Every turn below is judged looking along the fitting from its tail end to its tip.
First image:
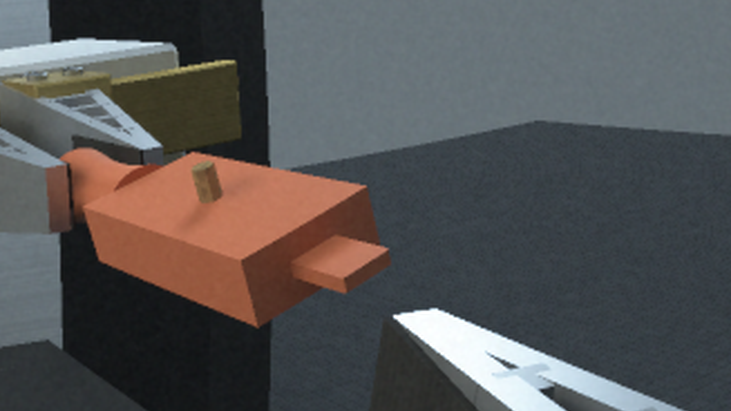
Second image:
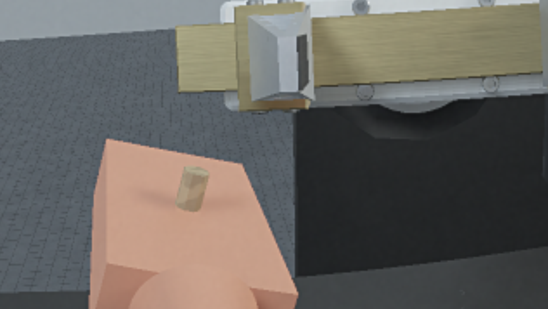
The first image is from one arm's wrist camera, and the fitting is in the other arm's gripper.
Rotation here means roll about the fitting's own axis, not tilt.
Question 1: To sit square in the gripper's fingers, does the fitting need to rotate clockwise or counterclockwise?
Counterclockwise
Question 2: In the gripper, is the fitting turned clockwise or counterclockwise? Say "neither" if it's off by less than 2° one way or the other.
Clockwise
